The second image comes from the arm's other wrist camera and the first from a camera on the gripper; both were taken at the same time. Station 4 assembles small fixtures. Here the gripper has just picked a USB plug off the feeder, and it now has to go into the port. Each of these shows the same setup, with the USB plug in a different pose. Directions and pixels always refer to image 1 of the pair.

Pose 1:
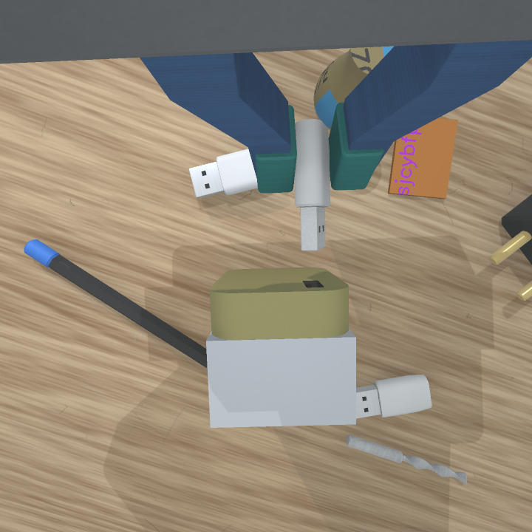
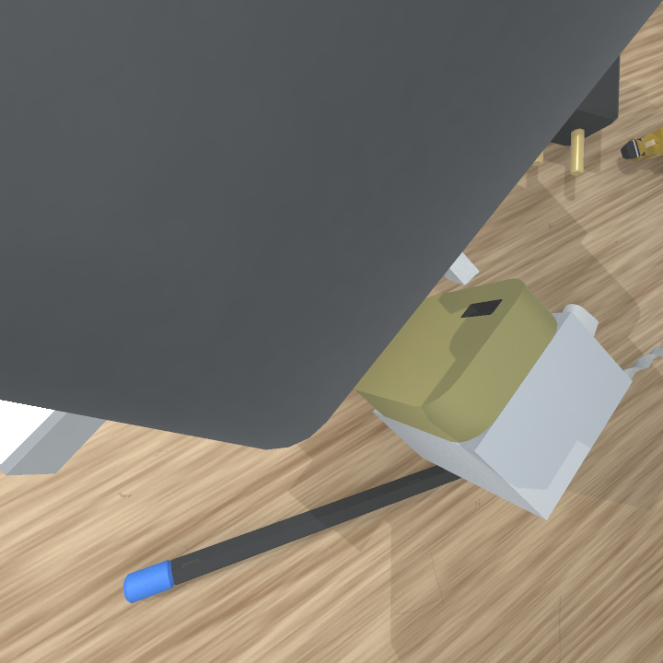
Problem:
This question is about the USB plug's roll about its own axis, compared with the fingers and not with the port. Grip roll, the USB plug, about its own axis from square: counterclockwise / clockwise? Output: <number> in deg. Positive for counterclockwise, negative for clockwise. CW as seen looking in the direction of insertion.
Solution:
-21

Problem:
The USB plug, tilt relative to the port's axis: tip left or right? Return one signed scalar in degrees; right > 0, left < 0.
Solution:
0

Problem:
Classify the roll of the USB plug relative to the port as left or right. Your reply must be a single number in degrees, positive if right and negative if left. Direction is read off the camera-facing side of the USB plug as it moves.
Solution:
-21

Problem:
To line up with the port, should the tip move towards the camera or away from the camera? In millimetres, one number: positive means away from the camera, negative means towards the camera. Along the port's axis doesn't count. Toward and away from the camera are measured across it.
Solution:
+4.4
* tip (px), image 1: (314, 248)

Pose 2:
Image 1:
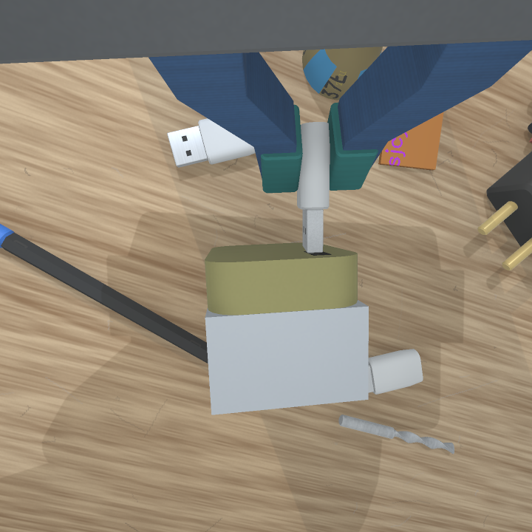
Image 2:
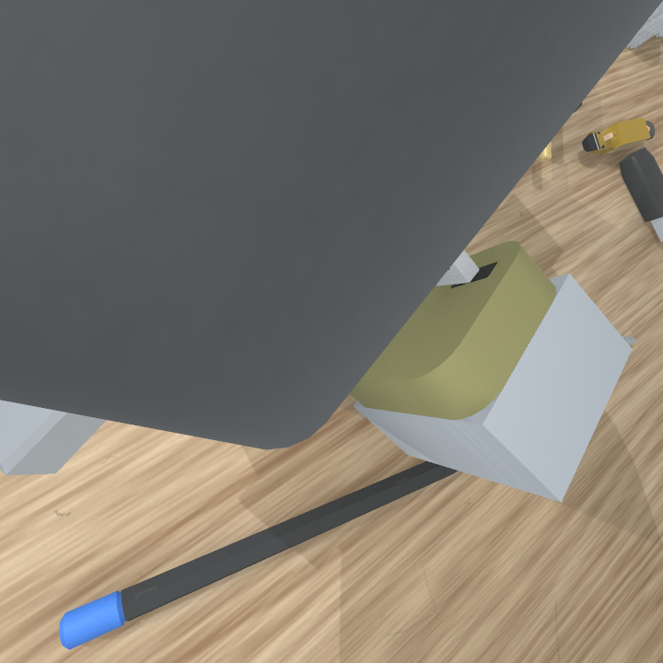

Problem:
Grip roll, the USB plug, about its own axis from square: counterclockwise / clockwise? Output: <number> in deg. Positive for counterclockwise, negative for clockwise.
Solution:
0

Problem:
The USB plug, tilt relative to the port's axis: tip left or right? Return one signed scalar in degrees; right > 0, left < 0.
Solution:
-1

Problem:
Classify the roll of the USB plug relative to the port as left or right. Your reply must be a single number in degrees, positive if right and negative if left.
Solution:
-7

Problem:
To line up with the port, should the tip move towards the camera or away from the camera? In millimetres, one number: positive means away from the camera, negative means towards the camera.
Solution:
-4.3
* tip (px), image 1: (312, 249)

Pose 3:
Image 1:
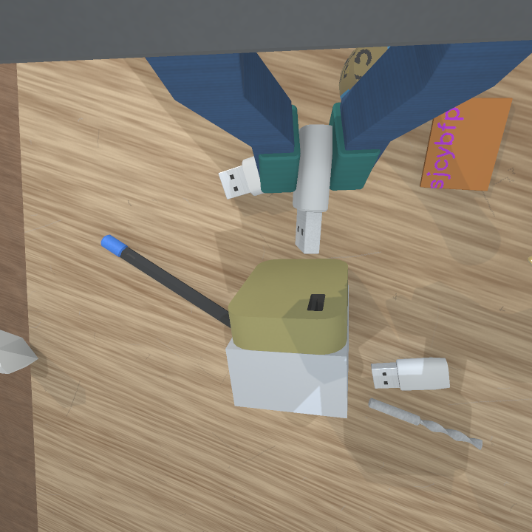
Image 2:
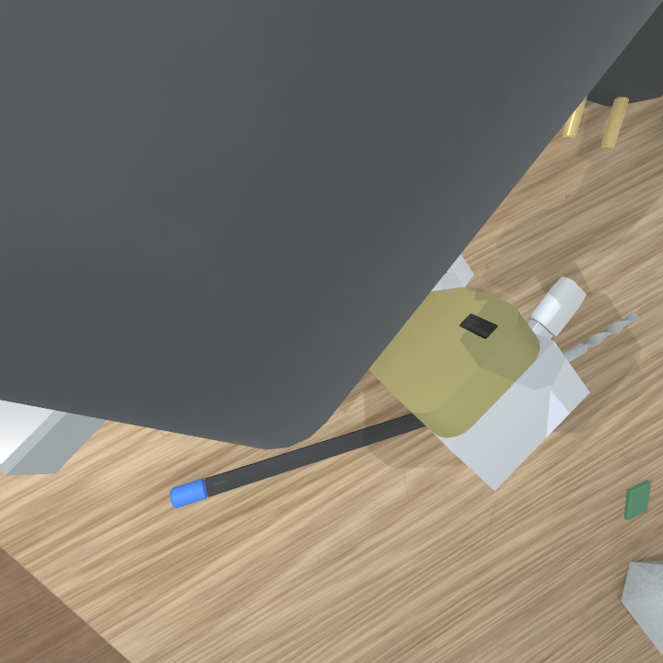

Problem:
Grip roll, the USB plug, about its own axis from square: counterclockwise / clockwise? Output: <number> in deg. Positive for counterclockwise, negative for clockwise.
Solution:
+7

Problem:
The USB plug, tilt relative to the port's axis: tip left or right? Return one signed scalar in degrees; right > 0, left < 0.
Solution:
-7

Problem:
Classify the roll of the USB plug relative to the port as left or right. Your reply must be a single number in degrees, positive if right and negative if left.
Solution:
+21

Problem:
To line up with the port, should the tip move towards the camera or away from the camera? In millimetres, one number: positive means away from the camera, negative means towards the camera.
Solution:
+8.5
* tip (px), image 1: (306, 249)
